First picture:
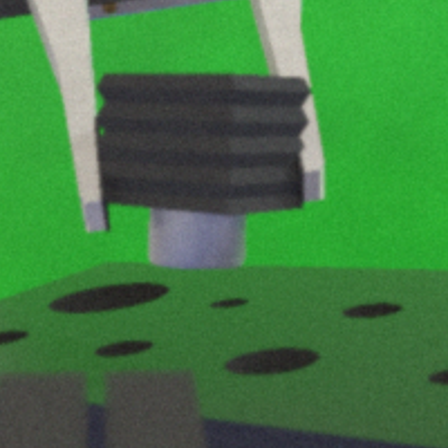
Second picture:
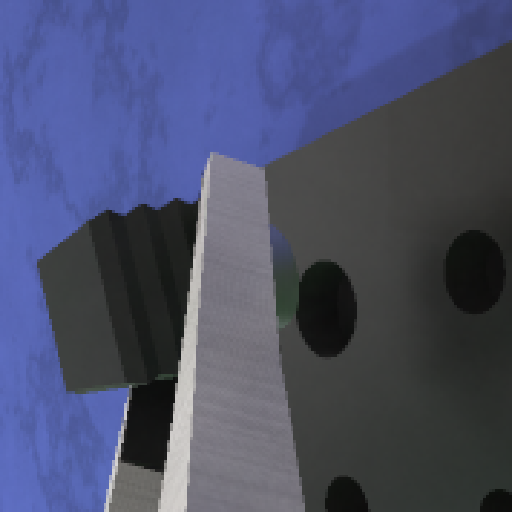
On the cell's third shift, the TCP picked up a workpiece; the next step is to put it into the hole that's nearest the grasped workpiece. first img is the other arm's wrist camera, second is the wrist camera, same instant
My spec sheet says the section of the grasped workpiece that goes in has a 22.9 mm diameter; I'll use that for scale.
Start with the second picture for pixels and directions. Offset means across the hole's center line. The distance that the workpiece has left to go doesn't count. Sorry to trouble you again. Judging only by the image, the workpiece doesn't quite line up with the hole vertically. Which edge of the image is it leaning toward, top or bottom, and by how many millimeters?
Top, 8 mm
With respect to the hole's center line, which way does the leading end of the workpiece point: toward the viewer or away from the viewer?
Toward
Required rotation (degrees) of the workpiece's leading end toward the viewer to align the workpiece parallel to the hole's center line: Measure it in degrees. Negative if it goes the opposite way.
-4
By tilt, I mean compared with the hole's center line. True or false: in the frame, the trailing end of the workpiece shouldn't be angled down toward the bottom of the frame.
True
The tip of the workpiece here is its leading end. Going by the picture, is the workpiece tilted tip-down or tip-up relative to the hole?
tip-up
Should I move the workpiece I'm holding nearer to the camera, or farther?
I should move it farther.
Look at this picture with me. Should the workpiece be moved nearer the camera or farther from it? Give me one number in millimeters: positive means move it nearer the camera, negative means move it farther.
-14 mm
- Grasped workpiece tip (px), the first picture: (196, 262)
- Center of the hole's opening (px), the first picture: (271, 361)
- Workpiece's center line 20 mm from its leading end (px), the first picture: (199, 176)
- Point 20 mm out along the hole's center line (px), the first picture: (264, 279)
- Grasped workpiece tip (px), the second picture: (269, 274)
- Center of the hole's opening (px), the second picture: (324, 308)
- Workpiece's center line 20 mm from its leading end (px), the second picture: (183, 292)
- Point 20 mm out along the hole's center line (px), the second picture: (254, 312)
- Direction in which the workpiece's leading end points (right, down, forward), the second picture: [0.89, -0.17, 0.42]
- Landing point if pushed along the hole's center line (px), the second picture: (361, 271)
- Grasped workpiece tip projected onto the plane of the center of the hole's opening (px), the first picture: (207, 363)
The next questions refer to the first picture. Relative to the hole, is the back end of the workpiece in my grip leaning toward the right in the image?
Yes
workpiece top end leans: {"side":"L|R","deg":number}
{"side":"R","deg":9}
